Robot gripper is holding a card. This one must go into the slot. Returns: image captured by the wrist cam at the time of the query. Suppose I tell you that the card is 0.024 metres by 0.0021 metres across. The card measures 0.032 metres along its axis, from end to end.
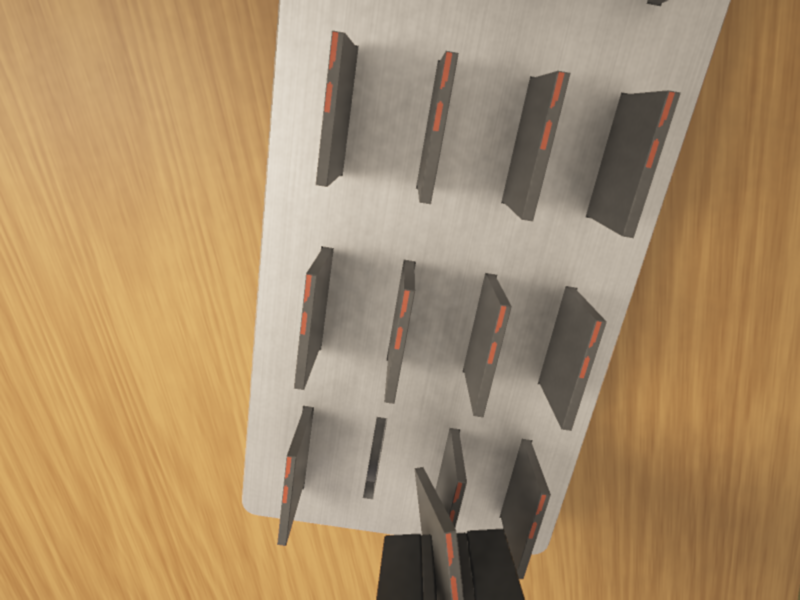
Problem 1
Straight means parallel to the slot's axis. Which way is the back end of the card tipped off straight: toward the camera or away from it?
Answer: The back end is tipped toward the camera.

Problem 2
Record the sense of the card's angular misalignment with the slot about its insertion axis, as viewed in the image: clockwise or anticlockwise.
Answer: anticlockwise

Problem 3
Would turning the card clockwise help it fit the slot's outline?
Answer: Yes.

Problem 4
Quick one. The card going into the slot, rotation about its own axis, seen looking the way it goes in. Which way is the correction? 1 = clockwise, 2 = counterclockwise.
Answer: 1

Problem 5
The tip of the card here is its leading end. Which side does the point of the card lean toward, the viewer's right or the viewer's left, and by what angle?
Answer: The viewer's left, 8.0°

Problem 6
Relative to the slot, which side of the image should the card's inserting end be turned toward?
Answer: Right

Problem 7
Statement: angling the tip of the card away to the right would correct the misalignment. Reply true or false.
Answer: true

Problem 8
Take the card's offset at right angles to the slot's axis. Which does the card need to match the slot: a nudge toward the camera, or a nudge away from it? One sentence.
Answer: It needs a nudge toward the camera.

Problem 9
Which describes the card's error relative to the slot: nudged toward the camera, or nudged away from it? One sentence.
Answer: It's nudged away from the camera.

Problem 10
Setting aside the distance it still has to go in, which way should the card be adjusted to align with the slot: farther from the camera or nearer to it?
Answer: Nearer

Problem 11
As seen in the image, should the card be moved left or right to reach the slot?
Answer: Left

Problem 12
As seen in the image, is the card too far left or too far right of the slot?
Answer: Too far right
